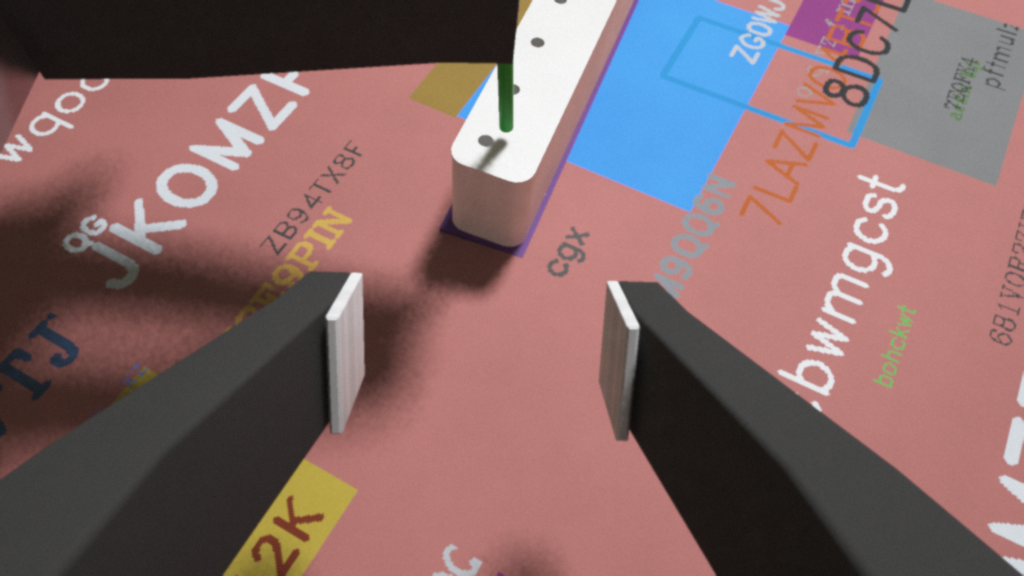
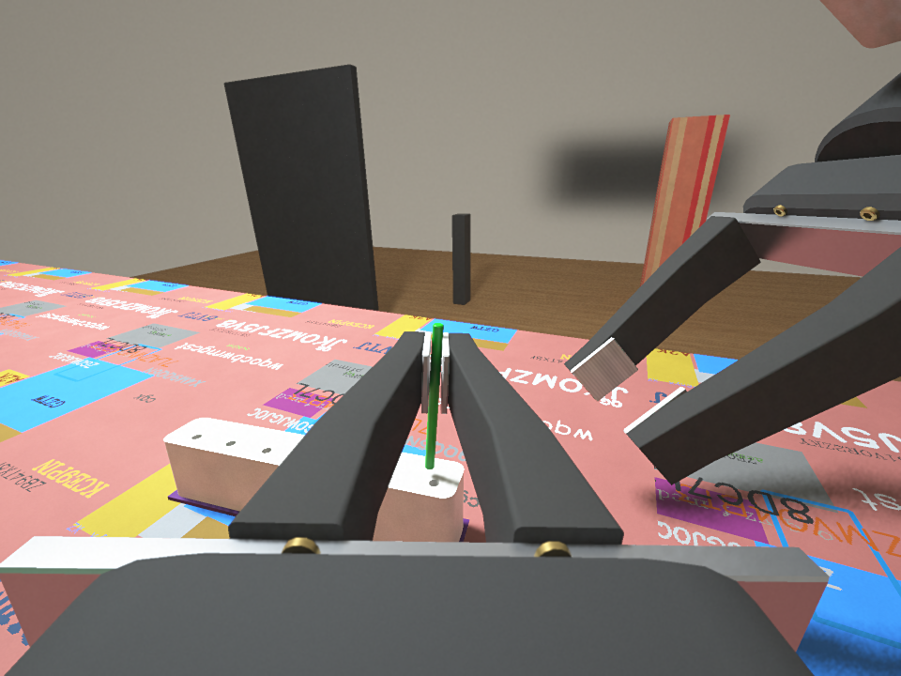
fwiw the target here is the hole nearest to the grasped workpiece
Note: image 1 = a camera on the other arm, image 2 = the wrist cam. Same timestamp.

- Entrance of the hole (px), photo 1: [485, 140]
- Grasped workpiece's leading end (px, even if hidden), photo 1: [506, 127]
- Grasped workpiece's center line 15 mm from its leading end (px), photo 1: [505, 93]
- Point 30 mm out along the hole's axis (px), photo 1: [489, 64]
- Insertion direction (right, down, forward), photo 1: [-0.06, 0.49, 0.87]
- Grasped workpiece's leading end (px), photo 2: [429, 467]
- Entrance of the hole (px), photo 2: [433, 483]
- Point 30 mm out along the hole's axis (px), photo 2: [433, 423]
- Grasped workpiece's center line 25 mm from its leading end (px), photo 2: [432, 420]
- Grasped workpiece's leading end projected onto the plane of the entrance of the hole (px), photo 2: [429, 474]
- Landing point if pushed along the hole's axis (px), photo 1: [505, 137]
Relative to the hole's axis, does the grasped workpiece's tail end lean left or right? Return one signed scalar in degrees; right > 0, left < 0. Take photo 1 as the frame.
-4
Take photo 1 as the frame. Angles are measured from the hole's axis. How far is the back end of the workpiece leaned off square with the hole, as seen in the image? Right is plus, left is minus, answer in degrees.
-4°
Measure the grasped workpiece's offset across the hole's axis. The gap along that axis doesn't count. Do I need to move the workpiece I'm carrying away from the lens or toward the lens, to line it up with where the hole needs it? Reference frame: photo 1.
I need to move it toward the lens.
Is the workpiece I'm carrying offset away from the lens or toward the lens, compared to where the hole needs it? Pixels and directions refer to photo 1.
It's offset away from the lens.
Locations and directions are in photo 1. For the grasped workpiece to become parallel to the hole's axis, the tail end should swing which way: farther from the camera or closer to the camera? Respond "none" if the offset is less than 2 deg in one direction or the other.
Farther
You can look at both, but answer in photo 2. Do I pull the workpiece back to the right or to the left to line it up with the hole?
right
